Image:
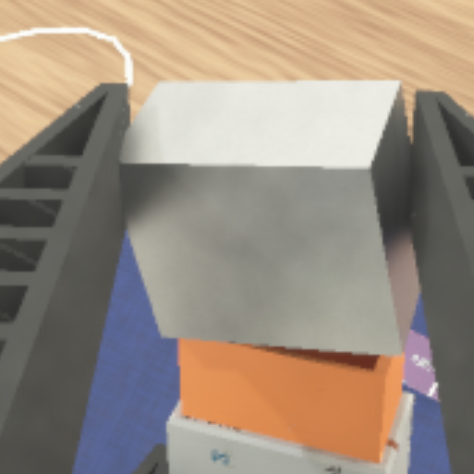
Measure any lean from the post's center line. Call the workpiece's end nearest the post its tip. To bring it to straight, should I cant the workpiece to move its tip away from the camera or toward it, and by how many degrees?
Tip toward the camera, 5°
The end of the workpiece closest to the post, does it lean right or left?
It leans right.
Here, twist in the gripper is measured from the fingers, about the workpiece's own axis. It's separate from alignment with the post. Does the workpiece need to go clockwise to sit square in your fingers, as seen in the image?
No
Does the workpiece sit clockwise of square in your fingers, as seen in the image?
Yes
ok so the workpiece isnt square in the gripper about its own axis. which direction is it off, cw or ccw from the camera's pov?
cw
